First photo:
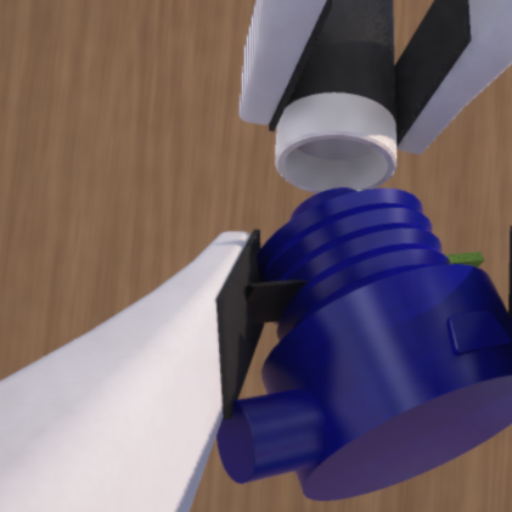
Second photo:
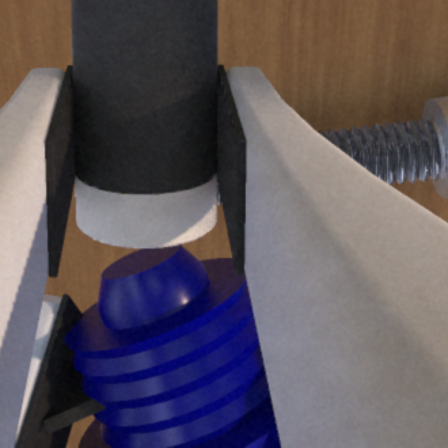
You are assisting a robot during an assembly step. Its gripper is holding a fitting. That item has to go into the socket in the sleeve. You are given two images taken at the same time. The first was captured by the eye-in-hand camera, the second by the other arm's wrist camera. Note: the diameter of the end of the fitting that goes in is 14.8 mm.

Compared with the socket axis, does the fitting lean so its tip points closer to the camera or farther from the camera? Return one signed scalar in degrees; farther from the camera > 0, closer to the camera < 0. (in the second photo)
9

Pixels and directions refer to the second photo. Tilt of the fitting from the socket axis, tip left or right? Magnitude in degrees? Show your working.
Tip at [140, 260]
20 mm back along its center line: [194, 400]
If it were straight, that would be at [142, 399]
The difference has a component of 51.5 px right
At about 7.54 px/mm, that's 51.5 / 7.54 = 6.8 mm
Its back end leans asin(6.8 / 20) = 20° that way, so its tip points left
=> 20° left

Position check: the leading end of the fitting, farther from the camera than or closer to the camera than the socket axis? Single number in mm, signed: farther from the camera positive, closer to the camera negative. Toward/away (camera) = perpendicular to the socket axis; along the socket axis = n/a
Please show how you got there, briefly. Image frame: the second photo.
The second photo: tip at [140, 260], socket at [146, 220]
The first photo: tip at [325, 210], socket at [336, 166]
Let g be the gap along the axis, d the offset away from the second photo's camera, and s the offset to the right in the second photo
s ≈ -0.8 mm
In the second photo it looks 5.0 mm out along the axis: 0.93 g - 0.38 d = 5.0
In the first photo it looks 6.4 mm out along the axis: 0.85 g + 0.5 d + 0.15 s = 6.4
Solving: g = 6.3 mm, d = 2.3 mm
=> 2.3
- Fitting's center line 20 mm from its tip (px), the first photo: [378, 329]
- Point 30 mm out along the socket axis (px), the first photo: [333, 363]
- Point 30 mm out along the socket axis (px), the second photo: [148, 433]
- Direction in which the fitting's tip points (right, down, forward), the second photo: [-0.35, -0.94, -0.06]
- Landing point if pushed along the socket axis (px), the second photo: [140, 214]
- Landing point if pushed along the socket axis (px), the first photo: [326, 173]
